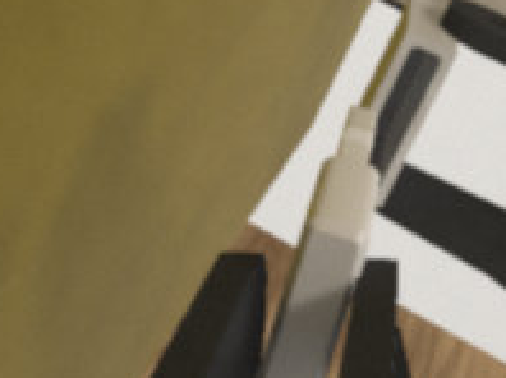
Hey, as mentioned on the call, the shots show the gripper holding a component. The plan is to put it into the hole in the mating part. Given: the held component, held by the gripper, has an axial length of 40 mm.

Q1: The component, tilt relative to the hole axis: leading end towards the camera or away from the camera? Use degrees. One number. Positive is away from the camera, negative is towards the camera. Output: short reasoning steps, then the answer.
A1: If it were straight, the component would be seen about 26° from end-on
It's seen about 27° from end-on
Its tail end leans 27 - 26 = 1° away from the camera, so its leading end points towards the camera
Final answer: -1
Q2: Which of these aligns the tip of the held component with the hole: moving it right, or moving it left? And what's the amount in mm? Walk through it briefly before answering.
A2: Leading end at [343, 175], hole at [394, 121]
Gap along the axis ≈ 10.5 mm
Pushed straight in, it lands at [350, 146]
Its miss has a component of 38.3 px left
Scale that way ≈ 6.18 px/mm
Offset = 38.3 / 6.18 = 6.2 mm
Final answer: 6.2 mm right
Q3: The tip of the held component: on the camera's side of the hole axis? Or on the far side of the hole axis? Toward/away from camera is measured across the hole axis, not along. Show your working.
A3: Leading end at [343, 175], hole at [394, 121]
Gap along the axis ≈ 10.5 mm
Pushed straight in, it lands at [350, 146]
Its miss has a component of 32.6 px away from the camera
Scale that way ≈ 5.78 px/mm
Offset = 32.6 / 5.78 = 5.6 mm
Final answer: far side
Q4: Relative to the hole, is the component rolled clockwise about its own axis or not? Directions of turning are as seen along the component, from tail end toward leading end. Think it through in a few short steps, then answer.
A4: Across its leading end, its midline runs from [329, 171] to [356, 179]
Matched to the hole, that would run from [330, 169] to [356, 180]
So it's rolled about 8° counterclockwise
Final answer: no
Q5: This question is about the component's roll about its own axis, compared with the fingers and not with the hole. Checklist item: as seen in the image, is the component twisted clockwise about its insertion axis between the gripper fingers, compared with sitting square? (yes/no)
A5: Yes
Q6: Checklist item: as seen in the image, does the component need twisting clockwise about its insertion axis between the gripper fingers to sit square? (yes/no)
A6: No
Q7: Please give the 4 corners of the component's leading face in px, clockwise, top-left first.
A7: [350, 104], [377, 112], [336, 243], [309, 236]
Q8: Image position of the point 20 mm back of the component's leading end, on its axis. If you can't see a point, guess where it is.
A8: [326, 245]
